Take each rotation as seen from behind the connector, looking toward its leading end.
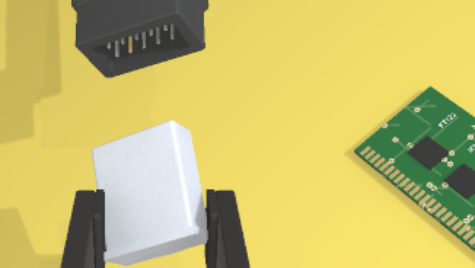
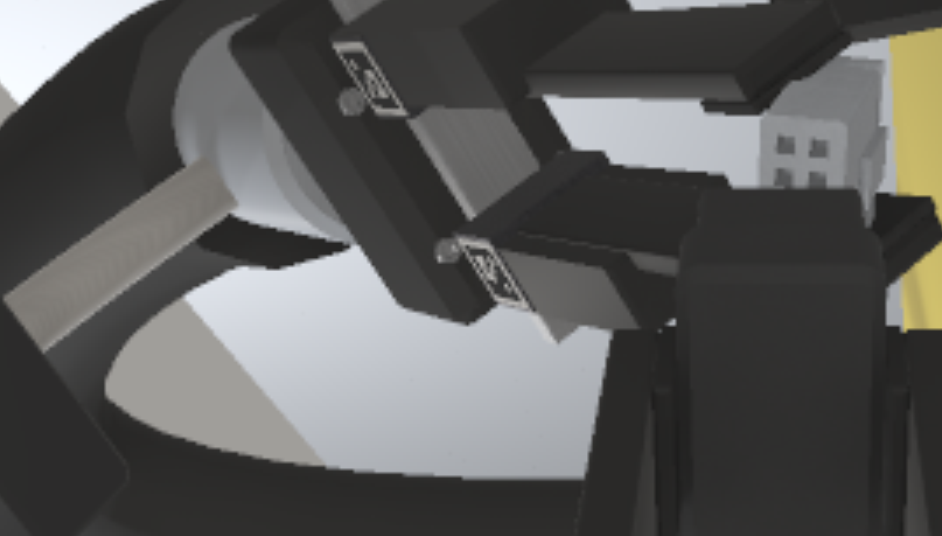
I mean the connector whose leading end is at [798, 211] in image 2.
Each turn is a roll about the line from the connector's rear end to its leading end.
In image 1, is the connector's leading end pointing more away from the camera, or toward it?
Away

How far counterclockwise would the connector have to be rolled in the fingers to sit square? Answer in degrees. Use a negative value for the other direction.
-28
